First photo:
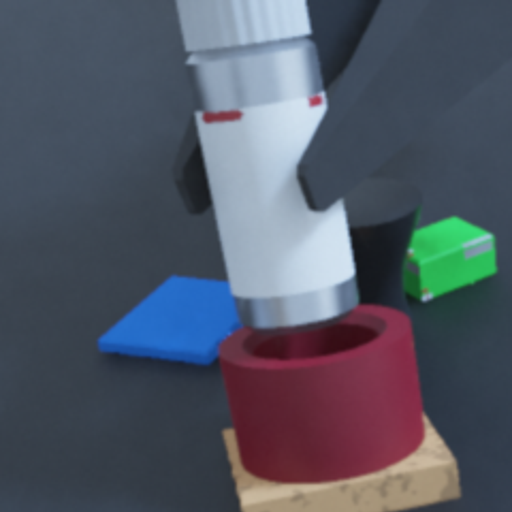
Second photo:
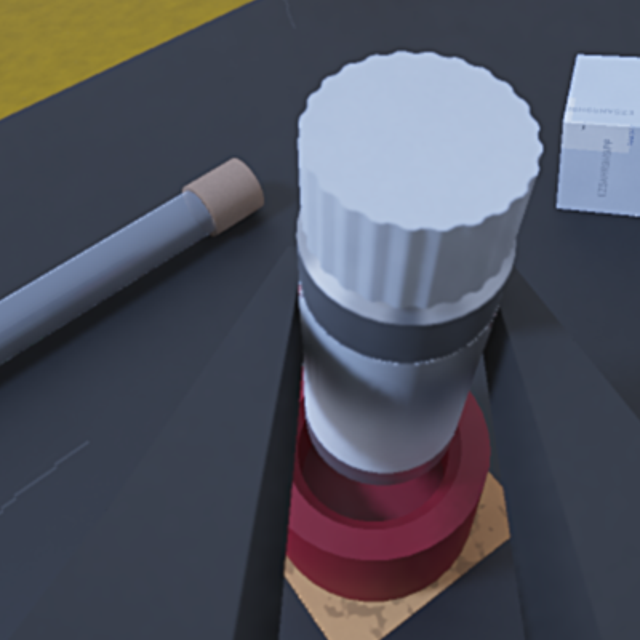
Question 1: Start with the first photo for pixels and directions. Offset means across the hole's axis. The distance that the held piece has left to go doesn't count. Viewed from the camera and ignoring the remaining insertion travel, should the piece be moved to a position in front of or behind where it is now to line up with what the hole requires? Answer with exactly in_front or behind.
behind
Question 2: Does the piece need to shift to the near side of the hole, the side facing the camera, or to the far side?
far
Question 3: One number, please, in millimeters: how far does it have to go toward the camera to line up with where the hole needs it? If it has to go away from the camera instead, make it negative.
-1.5 mm
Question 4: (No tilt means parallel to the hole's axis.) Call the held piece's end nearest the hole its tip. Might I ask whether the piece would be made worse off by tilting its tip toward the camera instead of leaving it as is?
Yes
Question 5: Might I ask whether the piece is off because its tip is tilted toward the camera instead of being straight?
Yes
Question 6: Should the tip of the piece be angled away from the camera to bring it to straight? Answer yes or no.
yes
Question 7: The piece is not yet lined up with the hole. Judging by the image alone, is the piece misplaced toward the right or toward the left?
Toward the left
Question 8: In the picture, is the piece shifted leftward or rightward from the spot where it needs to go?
It's shifted leftward.
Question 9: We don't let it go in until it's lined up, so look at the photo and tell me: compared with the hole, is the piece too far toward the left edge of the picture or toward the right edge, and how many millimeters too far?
Toward the left edge, 2.2 mm
